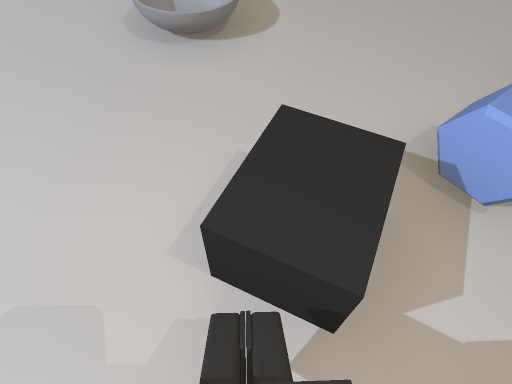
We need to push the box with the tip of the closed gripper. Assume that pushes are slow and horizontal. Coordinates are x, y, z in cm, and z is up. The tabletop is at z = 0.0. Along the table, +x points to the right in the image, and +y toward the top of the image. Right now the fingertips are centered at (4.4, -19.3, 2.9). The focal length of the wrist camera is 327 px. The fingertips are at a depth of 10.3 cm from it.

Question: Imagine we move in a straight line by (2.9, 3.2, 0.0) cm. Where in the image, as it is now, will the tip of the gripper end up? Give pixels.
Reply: (325, 252)

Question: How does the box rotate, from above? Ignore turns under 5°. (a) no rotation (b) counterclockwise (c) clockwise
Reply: b
